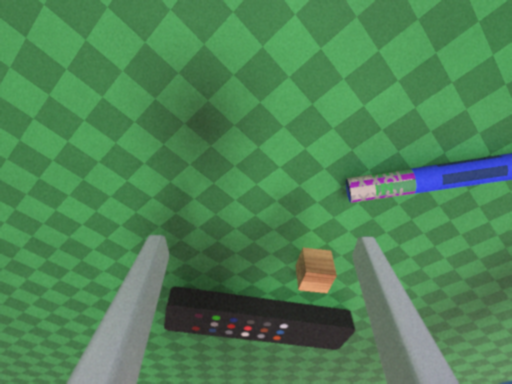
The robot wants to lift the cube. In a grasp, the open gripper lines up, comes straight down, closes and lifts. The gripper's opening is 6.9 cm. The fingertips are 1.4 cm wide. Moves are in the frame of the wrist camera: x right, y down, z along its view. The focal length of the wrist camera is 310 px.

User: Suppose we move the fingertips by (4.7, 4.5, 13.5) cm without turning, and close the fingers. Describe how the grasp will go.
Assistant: It's held firmly, and lifts cleanly.
